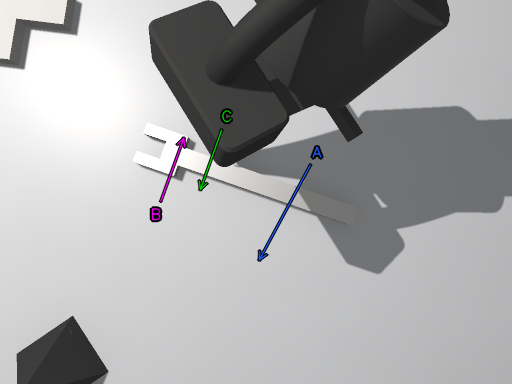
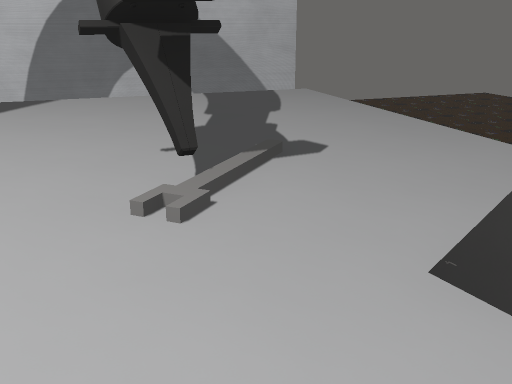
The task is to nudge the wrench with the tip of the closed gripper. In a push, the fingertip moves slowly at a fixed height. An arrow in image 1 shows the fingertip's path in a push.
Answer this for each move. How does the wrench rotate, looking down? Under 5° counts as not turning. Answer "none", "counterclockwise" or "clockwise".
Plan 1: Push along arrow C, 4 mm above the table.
counterclockwise
